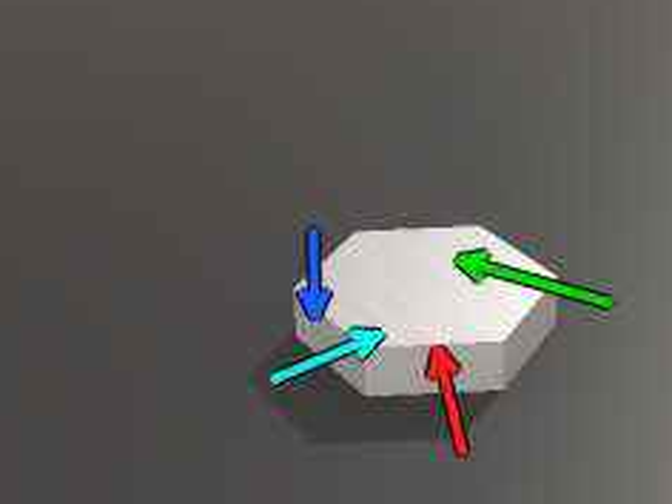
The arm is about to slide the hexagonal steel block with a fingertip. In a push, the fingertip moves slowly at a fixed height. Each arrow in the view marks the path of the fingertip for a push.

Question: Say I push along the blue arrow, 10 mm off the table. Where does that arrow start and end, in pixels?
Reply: From (313, 231) to (314, 315)

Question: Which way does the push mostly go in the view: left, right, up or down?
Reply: down

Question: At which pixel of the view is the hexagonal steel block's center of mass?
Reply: (425, 306)

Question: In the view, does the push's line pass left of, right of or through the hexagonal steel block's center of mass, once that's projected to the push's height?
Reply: Left of it

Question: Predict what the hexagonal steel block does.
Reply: It slides, and turns counterclockwise by about 20° (seen from above).
